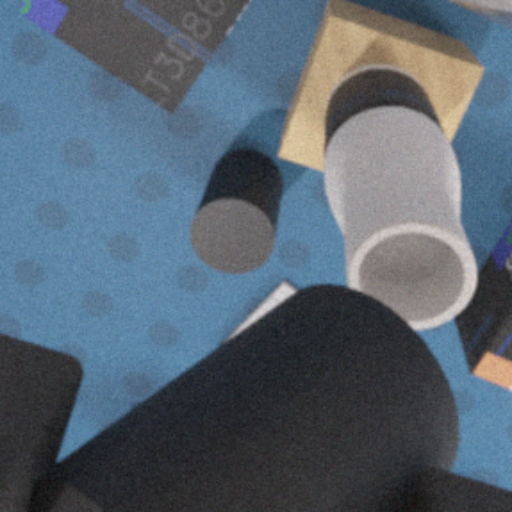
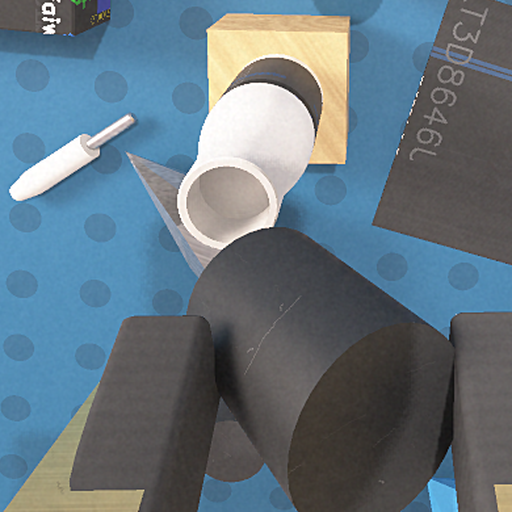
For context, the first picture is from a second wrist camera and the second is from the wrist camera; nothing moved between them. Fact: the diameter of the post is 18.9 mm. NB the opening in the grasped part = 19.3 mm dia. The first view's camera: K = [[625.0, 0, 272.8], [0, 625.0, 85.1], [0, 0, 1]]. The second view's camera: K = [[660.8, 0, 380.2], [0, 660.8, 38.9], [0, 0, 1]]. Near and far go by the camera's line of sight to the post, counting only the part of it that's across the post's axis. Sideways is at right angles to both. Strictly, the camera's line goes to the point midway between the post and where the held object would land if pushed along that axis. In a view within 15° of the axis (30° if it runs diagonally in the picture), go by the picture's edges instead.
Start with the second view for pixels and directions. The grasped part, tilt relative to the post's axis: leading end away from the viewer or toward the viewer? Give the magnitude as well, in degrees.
18° away
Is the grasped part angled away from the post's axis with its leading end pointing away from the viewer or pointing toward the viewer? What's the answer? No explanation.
Away
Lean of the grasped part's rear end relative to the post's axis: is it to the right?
Yes
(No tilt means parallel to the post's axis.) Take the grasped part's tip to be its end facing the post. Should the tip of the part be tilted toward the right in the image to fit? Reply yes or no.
yes
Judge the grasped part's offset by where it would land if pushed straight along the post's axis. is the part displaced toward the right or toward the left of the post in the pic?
toward the right
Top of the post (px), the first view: [411, 278]
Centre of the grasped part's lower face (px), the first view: [355, 386]
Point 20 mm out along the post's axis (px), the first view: [432, 381]
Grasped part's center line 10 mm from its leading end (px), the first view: [300, 445]
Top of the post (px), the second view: [228, 205]
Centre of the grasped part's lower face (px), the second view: [261, 302]
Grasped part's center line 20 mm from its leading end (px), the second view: [328, 371]
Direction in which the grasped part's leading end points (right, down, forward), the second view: [-0.56, -0.09, 0.82]
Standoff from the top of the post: 0.0270 m
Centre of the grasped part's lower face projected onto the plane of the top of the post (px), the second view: [284, 216]
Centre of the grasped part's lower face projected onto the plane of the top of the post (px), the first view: [348, 244]
